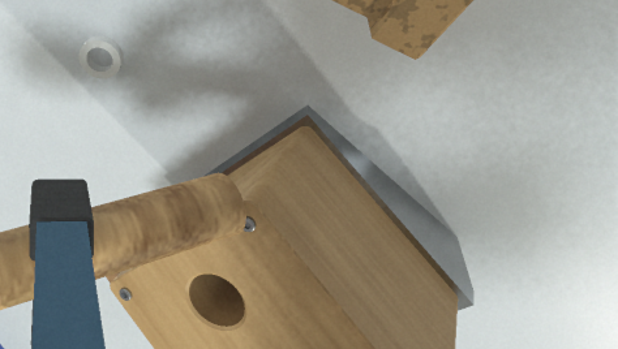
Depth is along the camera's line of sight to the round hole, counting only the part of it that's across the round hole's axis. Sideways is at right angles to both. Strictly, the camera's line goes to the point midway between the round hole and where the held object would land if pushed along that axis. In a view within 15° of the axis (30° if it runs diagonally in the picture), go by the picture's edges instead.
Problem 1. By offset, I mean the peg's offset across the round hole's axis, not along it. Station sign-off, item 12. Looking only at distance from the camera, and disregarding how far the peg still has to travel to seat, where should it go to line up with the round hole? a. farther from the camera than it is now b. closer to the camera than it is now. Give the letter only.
a
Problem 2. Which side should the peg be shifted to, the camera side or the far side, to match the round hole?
The far side, 35 mm.
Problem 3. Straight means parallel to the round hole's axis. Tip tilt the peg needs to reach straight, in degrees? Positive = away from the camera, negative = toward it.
+19°
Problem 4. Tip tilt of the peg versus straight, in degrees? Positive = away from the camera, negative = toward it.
-19°
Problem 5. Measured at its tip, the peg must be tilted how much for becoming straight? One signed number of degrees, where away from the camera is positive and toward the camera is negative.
+19°
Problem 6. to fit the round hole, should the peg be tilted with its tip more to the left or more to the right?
left
